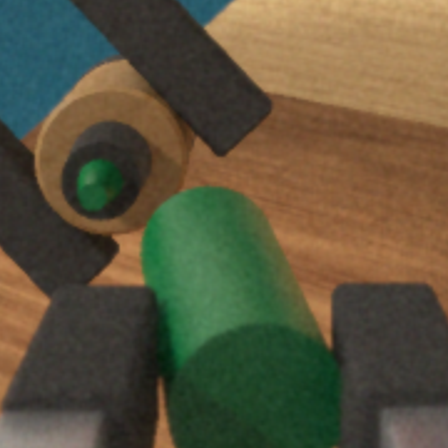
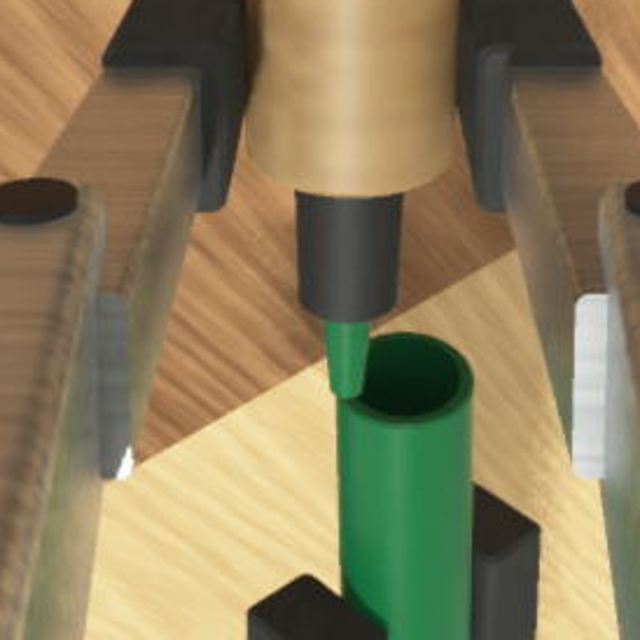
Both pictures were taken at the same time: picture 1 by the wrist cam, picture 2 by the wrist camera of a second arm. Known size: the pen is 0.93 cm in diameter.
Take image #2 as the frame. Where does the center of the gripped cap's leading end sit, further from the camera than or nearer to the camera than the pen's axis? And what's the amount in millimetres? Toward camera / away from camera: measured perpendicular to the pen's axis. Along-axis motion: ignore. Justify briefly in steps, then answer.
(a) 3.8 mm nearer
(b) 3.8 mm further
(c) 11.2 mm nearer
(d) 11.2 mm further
Leading end at x=404, y=376, pen at x=346, y=388
Gap along the axis ≈ 5.9 mm
Pushed straight on, it lands at x=405, y=319
Its miss has a component of 71.2 px further from the camera
Scale that way ≈ 6.38 px/mm
Offset = 71.2 / 6.38 = 11.2 mm
Answer: d

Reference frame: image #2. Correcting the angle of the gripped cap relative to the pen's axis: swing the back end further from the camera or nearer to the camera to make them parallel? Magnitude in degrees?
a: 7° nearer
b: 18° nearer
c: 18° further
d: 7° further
a

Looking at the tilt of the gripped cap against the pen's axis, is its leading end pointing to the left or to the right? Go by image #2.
Left
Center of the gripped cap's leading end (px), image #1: x=207, y=250
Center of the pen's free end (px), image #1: x=92, y=196
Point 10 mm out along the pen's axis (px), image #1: x=82, y=216
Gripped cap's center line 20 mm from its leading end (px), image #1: x=229, y=318
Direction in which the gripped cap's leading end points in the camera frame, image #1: [-0.15, -0.20, 0.97]
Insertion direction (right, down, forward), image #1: [-0.04, -0.13, 0.99]
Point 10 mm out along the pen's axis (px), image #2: x=344, y=491
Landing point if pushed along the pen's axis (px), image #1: x=209, y=238
